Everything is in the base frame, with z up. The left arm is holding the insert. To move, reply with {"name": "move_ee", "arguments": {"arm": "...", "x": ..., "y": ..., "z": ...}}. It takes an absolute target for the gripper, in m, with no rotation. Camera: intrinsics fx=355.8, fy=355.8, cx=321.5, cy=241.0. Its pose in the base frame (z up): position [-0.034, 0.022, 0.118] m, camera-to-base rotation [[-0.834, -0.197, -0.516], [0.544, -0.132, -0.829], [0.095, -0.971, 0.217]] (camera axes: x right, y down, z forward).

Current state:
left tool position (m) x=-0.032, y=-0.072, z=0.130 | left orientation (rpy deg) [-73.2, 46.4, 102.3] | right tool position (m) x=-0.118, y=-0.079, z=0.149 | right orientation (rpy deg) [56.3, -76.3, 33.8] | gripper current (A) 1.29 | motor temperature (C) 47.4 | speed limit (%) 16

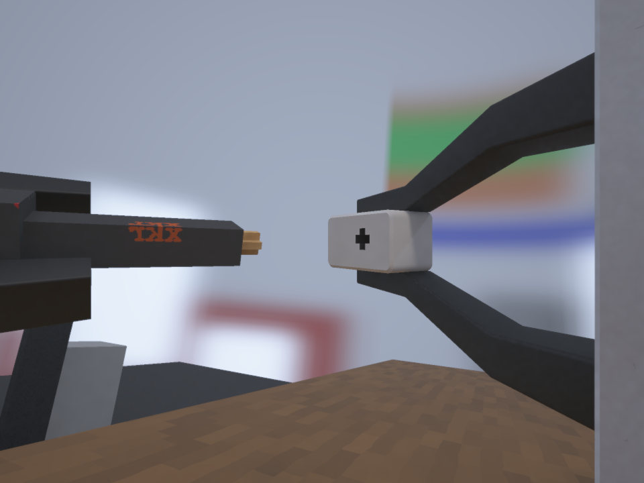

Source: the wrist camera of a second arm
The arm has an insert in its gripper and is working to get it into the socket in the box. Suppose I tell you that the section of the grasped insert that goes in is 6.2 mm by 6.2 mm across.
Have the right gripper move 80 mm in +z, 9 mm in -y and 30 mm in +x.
{"name": "move_ee", "arguments": {"arm": "right", "x": -0.088, "y": -0.088, "z": 0.229}}
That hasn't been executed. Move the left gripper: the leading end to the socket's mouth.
{"name": "move_ee", "arguments": {"arm": "left", "x": -0.067, "y": -0.070, "z": 0.138}}
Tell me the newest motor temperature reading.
47.4 C
